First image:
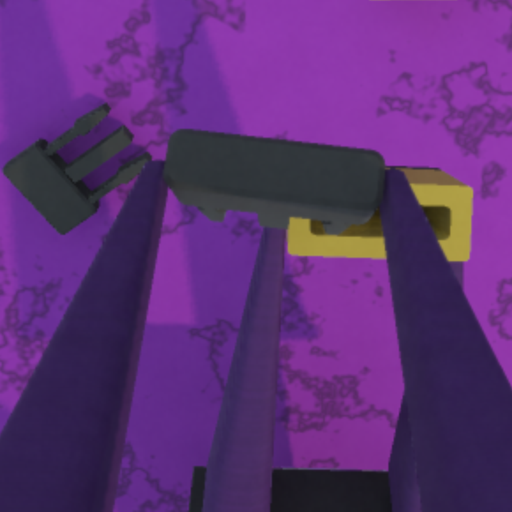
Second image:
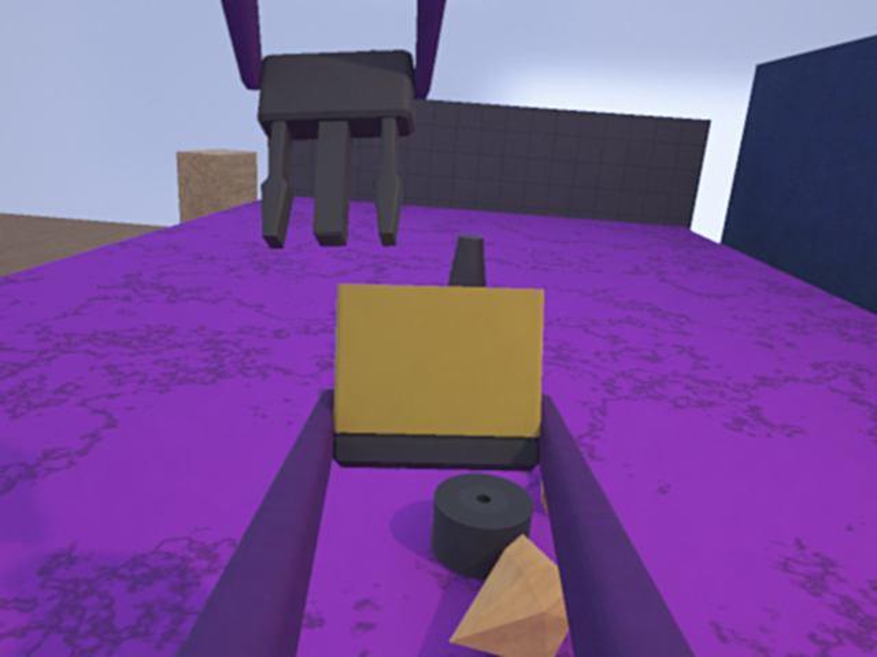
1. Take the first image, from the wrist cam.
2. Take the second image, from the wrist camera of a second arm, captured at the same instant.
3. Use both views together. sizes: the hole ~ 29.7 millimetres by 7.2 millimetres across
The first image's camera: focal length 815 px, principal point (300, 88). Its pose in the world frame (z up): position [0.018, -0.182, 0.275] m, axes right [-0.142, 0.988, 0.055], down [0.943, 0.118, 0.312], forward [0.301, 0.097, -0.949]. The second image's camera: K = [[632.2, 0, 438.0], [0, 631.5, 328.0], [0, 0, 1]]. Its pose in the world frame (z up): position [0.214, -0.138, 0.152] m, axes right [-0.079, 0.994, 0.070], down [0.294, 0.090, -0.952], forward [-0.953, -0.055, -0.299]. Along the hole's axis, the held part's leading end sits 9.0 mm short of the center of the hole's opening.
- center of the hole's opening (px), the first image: (380, 220)
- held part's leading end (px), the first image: (276, 212)
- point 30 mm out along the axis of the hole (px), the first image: (403, 252)
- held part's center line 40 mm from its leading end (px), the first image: (274, 172)
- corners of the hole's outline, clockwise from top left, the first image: (311, 200), (451, 206), (449, 240), (309, 235)
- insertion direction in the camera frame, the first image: [-0.03, -0.02, 1.00]
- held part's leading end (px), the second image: (330, 241)
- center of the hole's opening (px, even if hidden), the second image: (440, 288)
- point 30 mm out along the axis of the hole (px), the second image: (444, 135)
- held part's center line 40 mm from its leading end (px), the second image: (339, 75)
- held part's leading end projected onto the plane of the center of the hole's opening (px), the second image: (328, 286)
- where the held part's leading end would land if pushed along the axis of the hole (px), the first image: (275, 204)

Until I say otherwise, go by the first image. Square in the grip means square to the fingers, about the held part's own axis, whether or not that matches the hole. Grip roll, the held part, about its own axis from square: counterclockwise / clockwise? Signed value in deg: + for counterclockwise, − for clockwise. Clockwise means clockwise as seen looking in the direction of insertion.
-5

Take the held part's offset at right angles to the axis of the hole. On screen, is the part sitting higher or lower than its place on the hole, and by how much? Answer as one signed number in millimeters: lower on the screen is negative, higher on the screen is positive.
+3.5 mm

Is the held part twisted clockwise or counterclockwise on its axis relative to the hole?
clockwise

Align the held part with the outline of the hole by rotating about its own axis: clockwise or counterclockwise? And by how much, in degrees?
counterclockwise, 4°

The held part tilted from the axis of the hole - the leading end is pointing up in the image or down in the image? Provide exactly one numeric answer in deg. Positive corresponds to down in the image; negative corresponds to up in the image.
19

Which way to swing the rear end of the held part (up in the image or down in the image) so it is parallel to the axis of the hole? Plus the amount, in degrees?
down, 19°

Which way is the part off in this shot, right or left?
It's off to the left.

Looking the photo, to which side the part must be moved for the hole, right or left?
Right

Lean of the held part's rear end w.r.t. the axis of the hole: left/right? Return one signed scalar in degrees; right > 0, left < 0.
0
